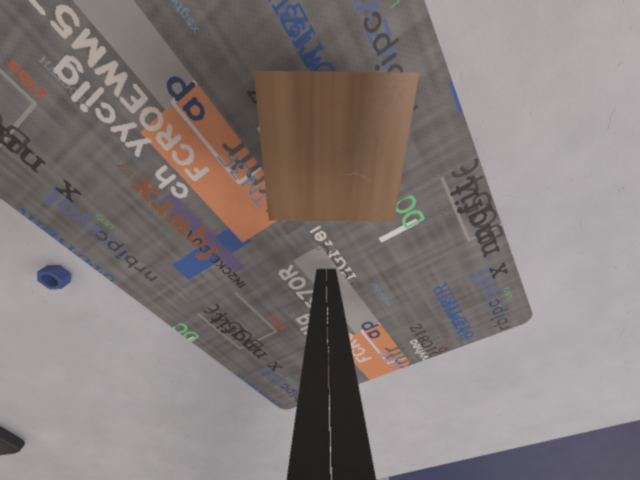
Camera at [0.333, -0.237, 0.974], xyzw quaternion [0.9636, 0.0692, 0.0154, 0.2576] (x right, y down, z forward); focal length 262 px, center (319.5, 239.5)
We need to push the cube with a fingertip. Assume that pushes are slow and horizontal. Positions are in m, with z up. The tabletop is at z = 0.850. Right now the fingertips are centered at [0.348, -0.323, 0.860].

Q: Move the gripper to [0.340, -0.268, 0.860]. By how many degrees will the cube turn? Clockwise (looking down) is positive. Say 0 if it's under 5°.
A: 0

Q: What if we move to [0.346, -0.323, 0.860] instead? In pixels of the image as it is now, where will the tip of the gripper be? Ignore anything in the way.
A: [322, 273]

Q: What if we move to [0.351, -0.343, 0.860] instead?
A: [325, 301]

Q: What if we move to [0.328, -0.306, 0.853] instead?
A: [293, 236]
